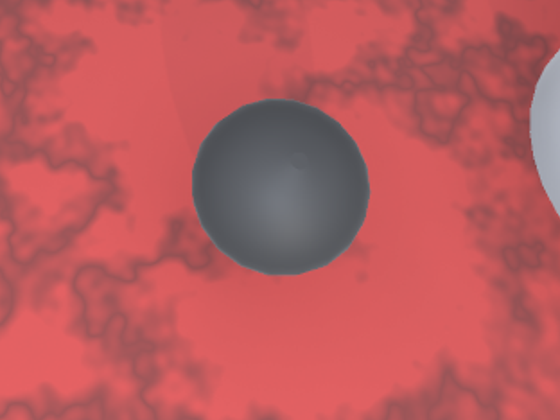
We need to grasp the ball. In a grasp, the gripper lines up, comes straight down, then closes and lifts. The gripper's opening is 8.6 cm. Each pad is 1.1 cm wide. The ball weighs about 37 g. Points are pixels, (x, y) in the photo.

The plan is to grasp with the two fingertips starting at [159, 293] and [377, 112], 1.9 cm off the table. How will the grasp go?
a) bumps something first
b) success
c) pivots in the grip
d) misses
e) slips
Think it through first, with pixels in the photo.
Way in: clear.
The fingers overlap it by 3.0 cm from their tips.
Width at the pads: 4.8 cm
Once gripped, the pads press on it head-on.
Weight: about 37 g
Center of mass: [278, 185], 0.2 cm horizontally from the middle of where it's gripped
The pads can hold that.
Answer: b
